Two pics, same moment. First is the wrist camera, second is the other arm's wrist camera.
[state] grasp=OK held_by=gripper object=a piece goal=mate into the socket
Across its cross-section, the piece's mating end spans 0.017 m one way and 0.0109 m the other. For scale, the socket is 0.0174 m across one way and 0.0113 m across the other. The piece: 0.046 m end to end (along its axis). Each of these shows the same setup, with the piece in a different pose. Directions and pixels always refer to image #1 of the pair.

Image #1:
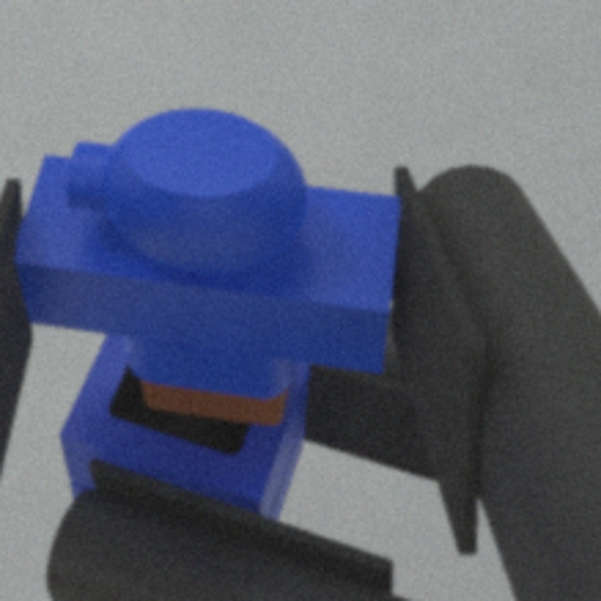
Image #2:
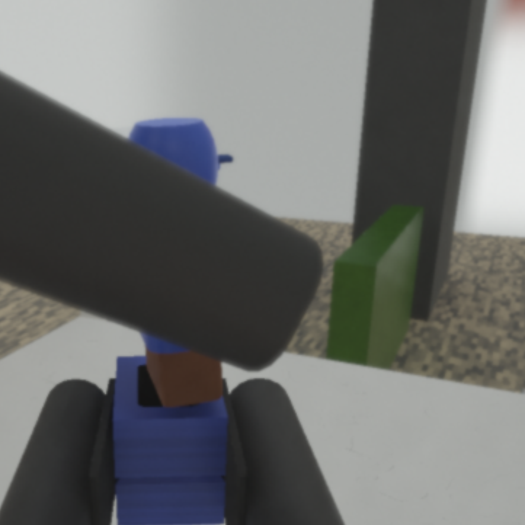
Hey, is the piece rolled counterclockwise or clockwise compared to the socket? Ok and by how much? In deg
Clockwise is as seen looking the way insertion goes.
9° counterclockwise
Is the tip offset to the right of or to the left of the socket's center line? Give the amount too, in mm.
4.2 mm right
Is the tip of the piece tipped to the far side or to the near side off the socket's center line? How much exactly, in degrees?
3° to the far side
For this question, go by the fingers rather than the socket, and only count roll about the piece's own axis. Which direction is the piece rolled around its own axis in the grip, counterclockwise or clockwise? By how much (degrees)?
12° clockwise
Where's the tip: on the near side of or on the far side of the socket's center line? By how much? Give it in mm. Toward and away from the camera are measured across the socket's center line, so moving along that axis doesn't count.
1.3 mm to the far side
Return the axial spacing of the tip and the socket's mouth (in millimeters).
1.8

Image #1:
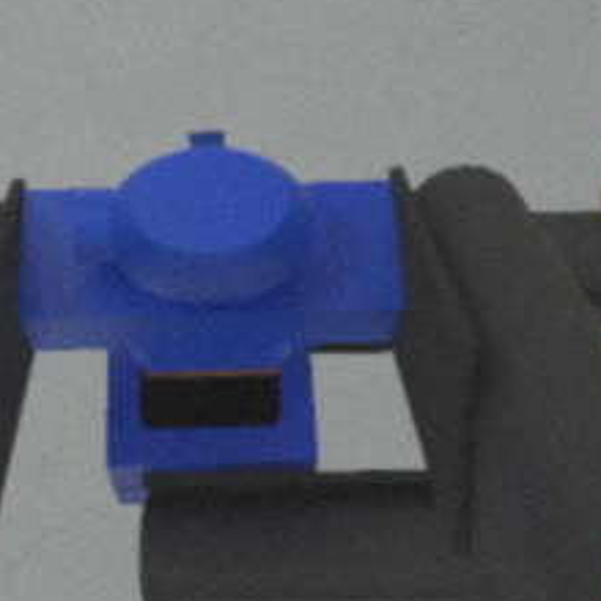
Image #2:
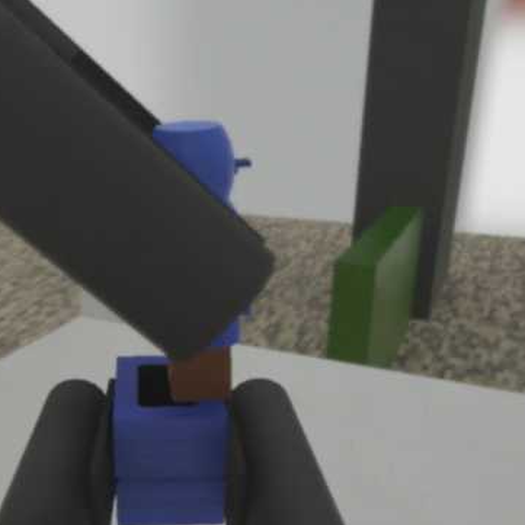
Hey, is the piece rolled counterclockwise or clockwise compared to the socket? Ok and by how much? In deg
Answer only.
0°
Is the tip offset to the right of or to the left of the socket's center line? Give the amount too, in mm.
0.3 mm right
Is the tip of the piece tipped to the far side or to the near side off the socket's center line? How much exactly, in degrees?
3° to the far side
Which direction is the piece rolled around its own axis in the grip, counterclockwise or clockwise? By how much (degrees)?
0°
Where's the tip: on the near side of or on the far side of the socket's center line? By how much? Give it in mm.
5.9 mm to the far side
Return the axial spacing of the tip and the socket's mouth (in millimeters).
0.9

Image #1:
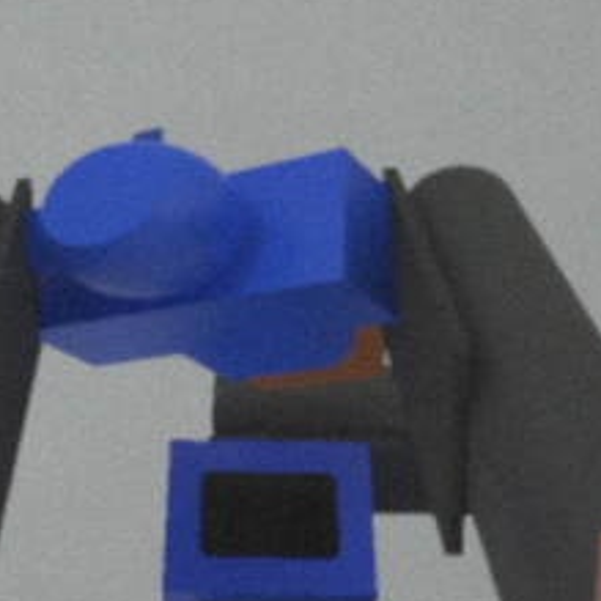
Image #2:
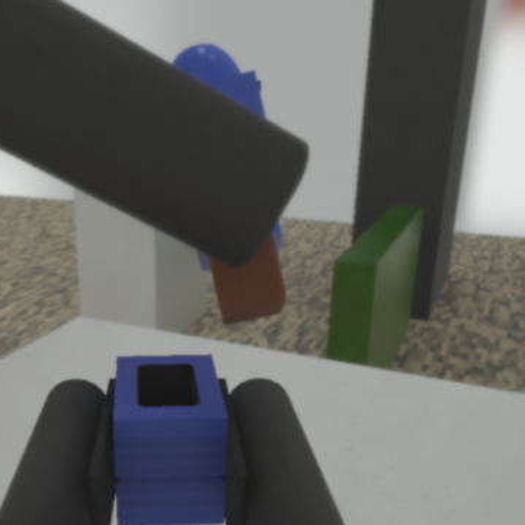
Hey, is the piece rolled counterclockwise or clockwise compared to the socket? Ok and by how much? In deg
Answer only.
6° clockwise
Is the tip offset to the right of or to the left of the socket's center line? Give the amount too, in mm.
5.4 mm right
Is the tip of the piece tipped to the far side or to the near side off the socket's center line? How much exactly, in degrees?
14° to the far side
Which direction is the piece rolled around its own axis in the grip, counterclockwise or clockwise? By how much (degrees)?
6° clockwise
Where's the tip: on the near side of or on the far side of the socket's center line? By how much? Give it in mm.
14.9 mm to the far side
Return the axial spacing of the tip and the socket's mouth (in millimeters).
16.7
